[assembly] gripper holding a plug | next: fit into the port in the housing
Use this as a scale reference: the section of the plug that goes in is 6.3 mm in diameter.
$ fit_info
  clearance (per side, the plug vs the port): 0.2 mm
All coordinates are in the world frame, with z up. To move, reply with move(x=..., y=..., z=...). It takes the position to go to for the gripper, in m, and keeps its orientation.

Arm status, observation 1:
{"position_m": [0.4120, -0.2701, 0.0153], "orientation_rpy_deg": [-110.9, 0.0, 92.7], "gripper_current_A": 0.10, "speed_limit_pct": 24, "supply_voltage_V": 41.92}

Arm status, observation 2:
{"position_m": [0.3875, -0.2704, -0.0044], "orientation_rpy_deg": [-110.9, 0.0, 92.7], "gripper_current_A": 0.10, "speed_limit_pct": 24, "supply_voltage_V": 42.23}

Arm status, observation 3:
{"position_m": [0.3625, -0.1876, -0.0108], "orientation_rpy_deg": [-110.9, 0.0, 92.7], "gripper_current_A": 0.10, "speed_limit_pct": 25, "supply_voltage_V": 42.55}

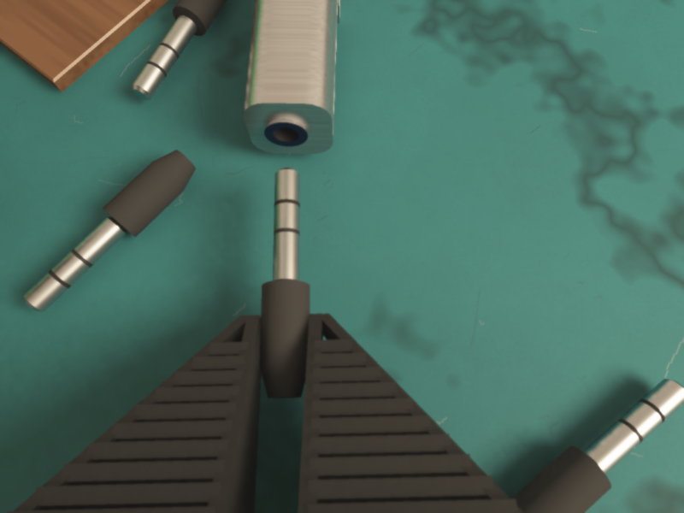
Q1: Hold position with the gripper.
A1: move(x=0.3625, y=-0.1876, z=-0.0108)
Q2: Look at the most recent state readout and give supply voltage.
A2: 42.55 V
